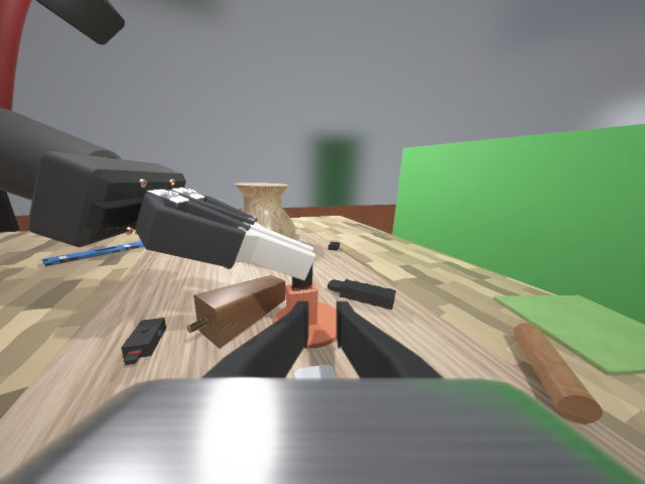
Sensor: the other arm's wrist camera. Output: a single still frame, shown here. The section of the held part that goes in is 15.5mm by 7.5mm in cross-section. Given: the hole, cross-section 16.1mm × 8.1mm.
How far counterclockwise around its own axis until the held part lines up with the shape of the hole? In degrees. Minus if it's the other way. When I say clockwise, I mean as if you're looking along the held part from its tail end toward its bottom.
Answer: 6
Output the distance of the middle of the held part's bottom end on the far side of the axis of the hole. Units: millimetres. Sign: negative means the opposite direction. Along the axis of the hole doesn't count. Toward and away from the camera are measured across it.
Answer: 0.1
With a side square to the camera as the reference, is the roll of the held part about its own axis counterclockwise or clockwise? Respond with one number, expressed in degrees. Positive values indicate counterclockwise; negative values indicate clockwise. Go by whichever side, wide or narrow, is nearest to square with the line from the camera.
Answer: 8
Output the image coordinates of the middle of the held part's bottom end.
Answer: x=301, y=284
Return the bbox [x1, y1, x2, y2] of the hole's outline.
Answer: [290, 283, 313, 291]
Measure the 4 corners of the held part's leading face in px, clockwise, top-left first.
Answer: x=291, y=282, x=310, y=281, x=312, y=285, x=292, y=287
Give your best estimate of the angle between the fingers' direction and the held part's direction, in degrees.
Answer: 68°
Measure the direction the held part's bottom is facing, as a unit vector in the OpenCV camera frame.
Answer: [-0.04, 0.96, 0.29]
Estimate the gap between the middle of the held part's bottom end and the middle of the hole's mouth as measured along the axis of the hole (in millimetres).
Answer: 2.6 mm
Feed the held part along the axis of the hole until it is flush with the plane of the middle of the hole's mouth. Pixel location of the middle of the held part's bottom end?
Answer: x=301, y=287
